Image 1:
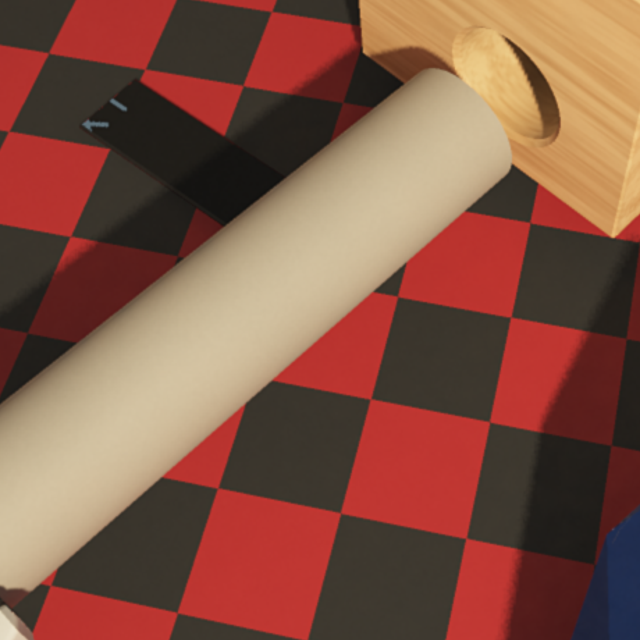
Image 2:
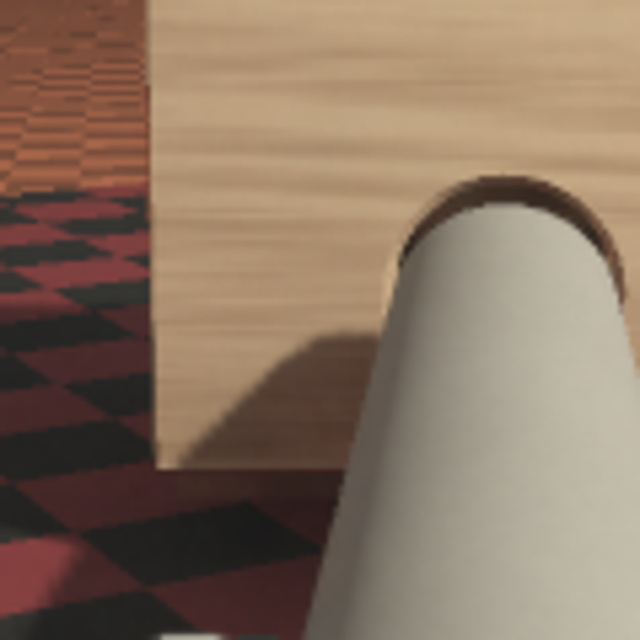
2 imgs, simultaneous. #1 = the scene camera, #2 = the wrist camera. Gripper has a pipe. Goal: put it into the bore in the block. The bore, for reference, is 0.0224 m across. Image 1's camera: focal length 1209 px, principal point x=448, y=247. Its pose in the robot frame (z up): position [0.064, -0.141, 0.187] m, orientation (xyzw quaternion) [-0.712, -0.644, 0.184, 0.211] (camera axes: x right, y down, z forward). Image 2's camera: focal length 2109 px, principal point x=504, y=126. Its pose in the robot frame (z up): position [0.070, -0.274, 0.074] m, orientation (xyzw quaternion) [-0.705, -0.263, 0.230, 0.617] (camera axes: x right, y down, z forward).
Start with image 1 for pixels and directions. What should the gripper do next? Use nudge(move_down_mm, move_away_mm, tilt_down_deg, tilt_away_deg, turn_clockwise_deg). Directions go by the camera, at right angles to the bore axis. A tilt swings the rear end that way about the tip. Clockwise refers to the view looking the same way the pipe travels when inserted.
nudge(0.0, -0.1, 0, 0, 0)
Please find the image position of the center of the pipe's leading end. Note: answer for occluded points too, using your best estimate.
x=461, y=124
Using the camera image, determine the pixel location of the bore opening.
x=505, y=88
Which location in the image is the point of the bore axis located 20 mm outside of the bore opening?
x=423, y=157
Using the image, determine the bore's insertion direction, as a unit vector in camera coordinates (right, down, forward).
[0.69, -0.61, 0.40]
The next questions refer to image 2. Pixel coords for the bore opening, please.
x=504, y=293
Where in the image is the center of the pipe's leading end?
x=504, y=317
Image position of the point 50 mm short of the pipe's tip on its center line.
x=504, y=467
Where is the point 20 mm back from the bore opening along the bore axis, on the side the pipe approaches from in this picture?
x=504, y=339
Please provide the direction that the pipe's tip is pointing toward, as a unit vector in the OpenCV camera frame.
[0.00, -0.13, 0.99]
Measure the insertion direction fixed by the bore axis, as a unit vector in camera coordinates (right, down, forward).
[0.00, -0.13, 0.99]
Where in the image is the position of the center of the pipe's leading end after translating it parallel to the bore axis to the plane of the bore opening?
x=504, y=293
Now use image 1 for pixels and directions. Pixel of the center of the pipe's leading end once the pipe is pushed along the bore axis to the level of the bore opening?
x=505, y=88
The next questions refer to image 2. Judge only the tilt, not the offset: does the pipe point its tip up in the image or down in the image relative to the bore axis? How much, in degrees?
0°
